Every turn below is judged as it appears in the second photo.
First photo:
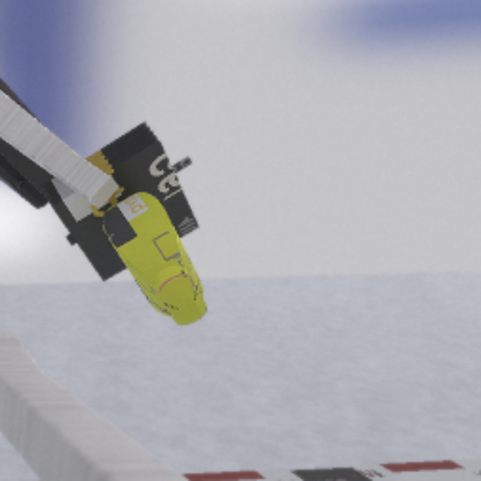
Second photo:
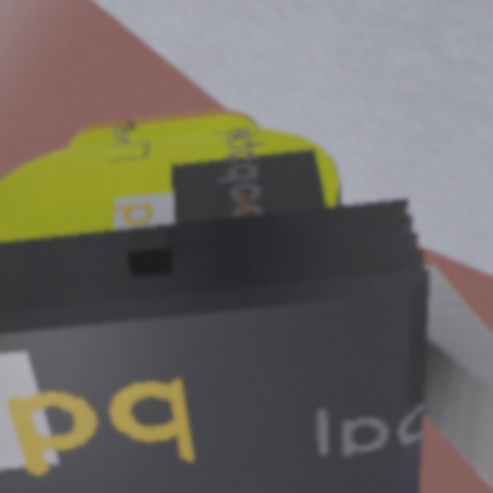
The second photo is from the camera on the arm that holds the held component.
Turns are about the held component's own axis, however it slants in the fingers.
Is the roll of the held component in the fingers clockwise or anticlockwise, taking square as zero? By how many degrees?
anticlockwise, 7 degrees
